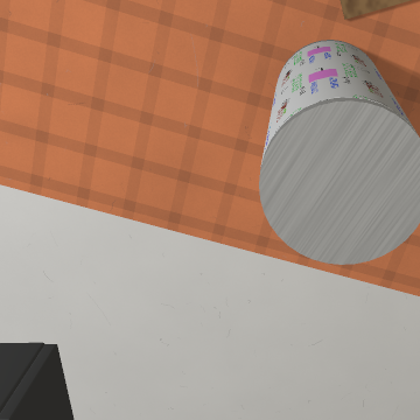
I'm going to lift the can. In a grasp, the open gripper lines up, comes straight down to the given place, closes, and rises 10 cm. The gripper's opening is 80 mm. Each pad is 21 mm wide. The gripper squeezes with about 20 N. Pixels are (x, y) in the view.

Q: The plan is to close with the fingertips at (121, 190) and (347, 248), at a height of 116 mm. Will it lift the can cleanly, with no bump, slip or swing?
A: No.
